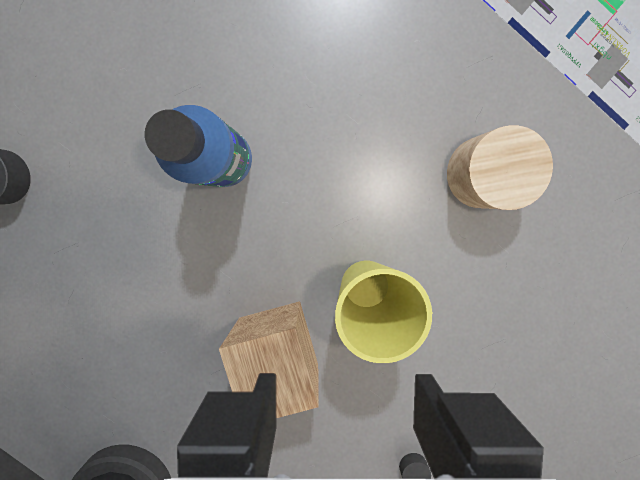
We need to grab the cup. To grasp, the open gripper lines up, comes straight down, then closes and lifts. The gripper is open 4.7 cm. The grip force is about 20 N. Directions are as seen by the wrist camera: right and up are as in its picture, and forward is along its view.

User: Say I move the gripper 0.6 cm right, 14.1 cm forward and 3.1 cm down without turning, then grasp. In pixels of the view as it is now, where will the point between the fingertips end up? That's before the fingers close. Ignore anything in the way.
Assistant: (340, 361)

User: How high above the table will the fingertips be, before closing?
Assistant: 7.7 cm

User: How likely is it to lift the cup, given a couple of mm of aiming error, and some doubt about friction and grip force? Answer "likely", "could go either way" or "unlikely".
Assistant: unlikely

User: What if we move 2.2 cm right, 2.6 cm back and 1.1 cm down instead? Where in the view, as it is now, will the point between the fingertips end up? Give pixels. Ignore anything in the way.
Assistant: (430, 476)

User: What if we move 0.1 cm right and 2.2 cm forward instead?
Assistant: (345, 377)

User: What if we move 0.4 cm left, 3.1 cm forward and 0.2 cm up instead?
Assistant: (331, 364)

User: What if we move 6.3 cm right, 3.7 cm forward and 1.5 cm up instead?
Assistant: (483, 332)
